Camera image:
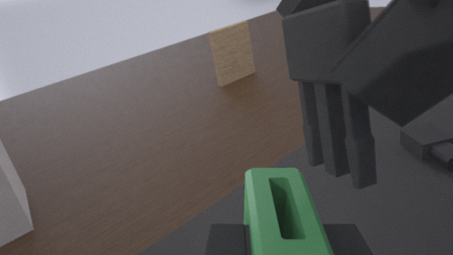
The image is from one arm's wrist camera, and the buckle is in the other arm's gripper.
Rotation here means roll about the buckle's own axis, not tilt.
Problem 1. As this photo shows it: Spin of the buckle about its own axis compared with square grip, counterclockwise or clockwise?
counterclockwise
